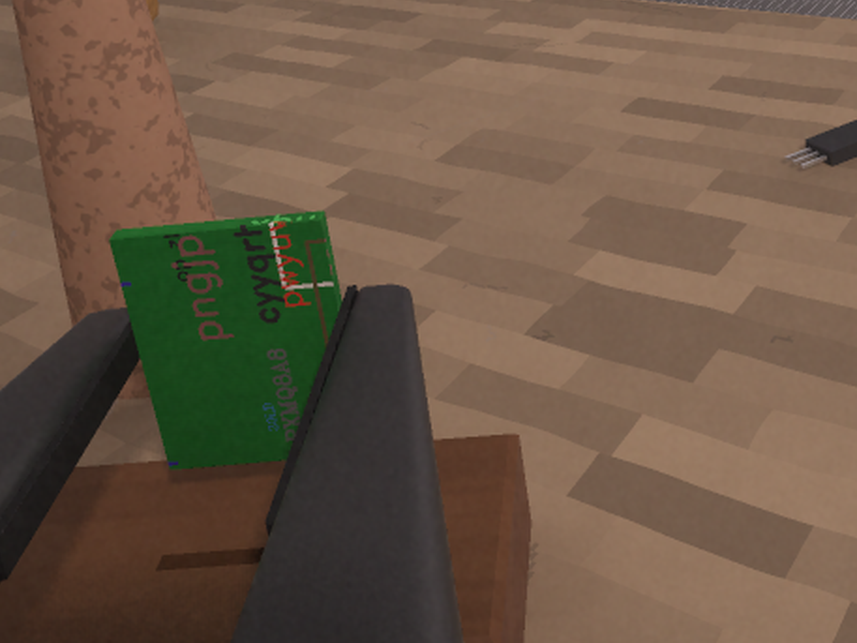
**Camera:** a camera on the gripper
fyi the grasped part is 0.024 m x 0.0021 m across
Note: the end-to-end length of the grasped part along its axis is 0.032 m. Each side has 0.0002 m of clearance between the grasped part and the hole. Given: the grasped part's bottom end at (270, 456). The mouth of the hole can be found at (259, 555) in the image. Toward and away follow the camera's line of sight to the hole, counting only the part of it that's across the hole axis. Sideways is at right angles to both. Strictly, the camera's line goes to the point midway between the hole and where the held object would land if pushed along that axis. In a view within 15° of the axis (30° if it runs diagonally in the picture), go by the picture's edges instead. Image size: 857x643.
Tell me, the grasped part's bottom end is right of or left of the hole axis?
right
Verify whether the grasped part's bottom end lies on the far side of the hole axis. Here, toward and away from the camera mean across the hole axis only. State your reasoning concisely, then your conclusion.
Lower end at (270, 456), hole at (259, 555)
Gap along the axis ≈ 8.8 mm
Pushed straight in, it lands at (283, 515)
Its miss has a component of 29.7 px away from the camera
Scale that way ≈ 5.63 px/mm
Offset = 29.7 / 5.63 = 5.3 mm
Answer: yes
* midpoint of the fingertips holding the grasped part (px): (251, 308)
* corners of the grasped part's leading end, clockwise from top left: (176, 459), (369, 442), (366, 454), (170, 471)
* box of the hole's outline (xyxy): [155, 540, 362, 570]
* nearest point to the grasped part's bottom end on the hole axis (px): (245, 495)
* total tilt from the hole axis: 0°
